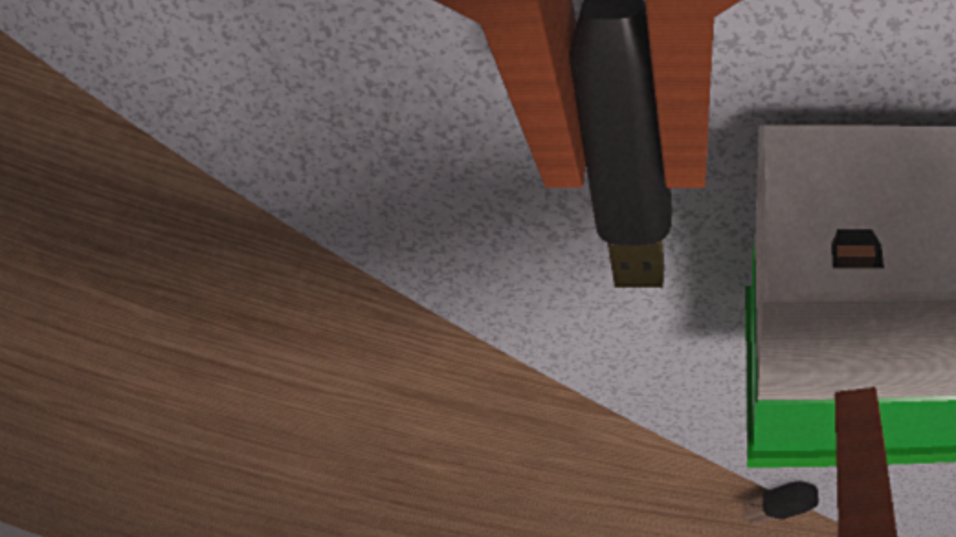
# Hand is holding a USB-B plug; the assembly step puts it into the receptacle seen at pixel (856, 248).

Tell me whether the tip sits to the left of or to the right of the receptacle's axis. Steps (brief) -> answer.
Tip at (640, 271), receptacle at (856, 248)
Gap along the axis ≈ 0.6 mm
Pushed straight in, it lands at (641, 273)
Its miss has a component of 216.2 px to the left
Scale that way ≈ 6.02 px/mm
Offset = 216.2 / 6.02 = 35.9 mm
Answer: Left

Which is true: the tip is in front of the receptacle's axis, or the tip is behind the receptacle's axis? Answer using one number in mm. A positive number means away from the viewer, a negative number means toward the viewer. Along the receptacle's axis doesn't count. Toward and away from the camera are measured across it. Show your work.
Tip at (640, 271), receptacle at (856, 248)
Gap along the axis ≈ 0.6 mm
Pushed straight in, it lands at (641, 273)
Its miss has a component of 29.9 px toward the viewer
Scale that way ≈ 5.02 px/mm
Offset = 29.9 / 5.02 = 6.0 mm
Answer: -6.0

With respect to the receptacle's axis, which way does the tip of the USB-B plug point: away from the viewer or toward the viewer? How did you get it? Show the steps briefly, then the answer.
Tip at (640, 271)
50 mm back along its center line: (612, 12)
If it were straight, that would be at (603, 44)
The difference has a component of 34.6 px away from the viewer
At about 5.45 px/mm, that's 34.6 / 5.45 = 6.3 mm
Its rear end leans asin(6.3 / 50) = 7° that way, so its tip points toward the viewer
Answer: Toward
